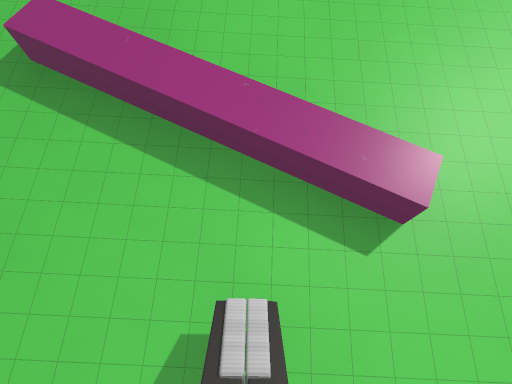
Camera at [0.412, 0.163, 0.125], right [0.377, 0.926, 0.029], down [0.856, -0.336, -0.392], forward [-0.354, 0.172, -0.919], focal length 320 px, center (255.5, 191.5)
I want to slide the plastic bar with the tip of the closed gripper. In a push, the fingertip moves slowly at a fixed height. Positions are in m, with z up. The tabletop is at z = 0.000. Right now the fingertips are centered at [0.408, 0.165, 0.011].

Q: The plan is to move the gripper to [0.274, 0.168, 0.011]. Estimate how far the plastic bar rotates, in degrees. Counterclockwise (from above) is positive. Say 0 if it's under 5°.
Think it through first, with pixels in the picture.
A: The push goes from [246, 312] to [152, 36].
In the picture, it goes mostly up.
The center of mass is at [208, 101].
The push's line passes left of the center of mass.
Pushing up, left of the center of mass, turns it clockwise.
Answer: -14
